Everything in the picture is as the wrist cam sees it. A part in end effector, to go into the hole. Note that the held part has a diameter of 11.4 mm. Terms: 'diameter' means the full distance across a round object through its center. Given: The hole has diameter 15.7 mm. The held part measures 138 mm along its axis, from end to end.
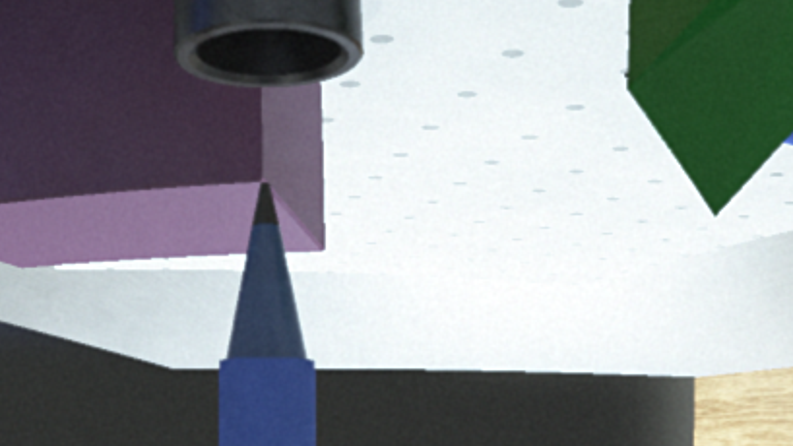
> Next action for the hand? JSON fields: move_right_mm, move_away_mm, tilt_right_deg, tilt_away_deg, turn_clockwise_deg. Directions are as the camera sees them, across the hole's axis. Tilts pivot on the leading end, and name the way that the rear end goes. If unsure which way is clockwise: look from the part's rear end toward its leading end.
{"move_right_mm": 0.7, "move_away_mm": -14.4, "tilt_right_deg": 0, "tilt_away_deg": 0, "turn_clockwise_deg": 0}
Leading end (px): (265, 183)
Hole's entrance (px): (268, 58)
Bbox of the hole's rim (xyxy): [195, 30, 341, 81]
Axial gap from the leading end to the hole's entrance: 11 mm
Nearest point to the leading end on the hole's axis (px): (270, 151)
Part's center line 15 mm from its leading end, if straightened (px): (266, 306)
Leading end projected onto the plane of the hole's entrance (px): (263, 100)
